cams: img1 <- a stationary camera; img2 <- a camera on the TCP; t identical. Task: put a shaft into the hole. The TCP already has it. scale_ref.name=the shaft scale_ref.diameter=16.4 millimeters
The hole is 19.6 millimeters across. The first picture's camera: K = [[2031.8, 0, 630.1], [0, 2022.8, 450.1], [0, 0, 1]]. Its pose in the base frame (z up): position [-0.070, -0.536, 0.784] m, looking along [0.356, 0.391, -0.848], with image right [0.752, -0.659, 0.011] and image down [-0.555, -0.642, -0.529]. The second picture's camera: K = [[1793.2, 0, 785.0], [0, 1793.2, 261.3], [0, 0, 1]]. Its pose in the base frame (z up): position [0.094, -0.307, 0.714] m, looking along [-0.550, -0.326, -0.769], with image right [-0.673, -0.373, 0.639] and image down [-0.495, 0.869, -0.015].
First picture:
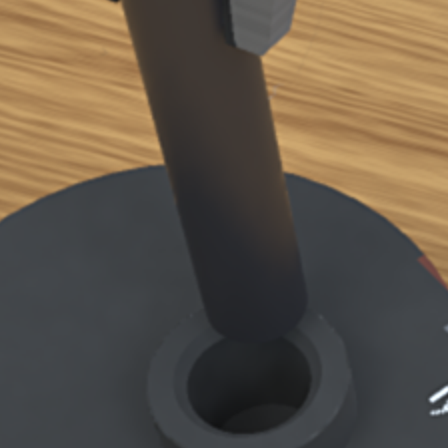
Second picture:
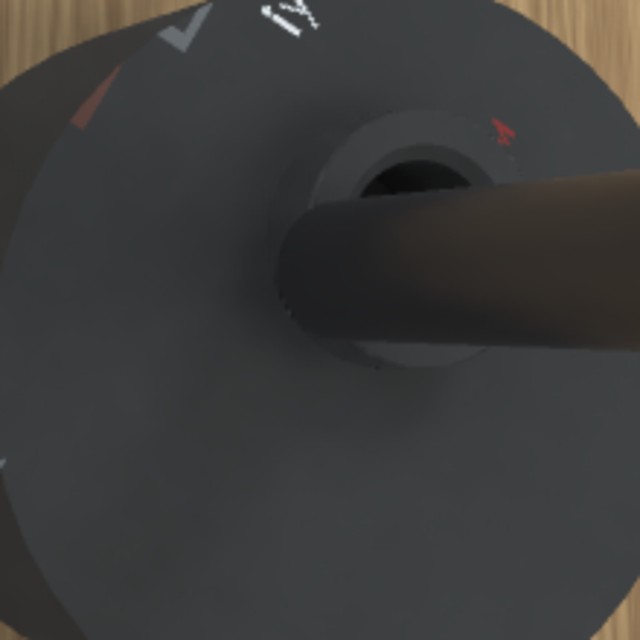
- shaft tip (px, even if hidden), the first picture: (258, 309)
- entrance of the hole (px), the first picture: (247, 375)
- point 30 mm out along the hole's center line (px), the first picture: (216, 259)
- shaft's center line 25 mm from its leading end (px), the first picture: (235, 210)
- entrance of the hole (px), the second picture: (429, 239)
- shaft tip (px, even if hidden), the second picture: (336, 270)
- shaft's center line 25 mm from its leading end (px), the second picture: (440, 267)
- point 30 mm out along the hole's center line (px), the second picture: (563, 232)
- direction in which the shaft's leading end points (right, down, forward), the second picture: [-0.63, 0.02, 0.77]
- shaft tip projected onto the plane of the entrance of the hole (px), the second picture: (335, 270)
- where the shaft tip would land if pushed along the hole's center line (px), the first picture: (258, 309)
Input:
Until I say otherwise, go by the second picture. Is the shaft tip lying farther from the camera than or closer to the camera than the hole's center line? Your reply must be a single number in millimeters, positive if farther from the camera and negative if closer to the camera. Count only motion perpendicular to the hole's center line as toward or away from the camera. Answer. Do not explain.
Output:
-12.4
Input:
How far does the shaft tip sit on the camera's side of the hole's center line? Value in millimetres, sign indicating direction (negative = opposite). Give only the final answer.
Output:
+12.4
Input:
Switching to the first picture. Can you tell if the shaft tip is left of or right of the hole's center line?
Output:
right
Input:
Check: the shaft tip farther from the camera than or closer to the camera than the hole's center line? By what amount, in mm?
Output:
12.1 mm farther
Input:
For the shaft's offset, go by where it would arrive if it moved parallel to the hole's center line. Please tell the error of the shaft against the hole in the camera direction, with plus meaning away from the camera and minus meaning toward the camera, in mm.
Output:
+12.1 mm
